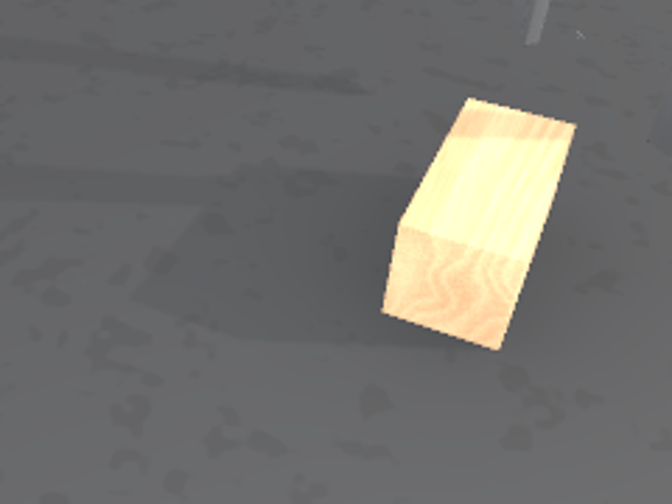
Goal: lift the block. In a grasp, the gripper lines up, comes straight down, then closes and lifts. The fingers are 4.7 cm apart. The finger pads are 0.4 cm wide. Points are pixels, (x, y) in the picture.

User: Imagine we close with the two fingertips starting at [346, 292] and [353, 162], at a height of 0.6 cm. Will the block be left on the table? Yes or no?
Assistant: Yes
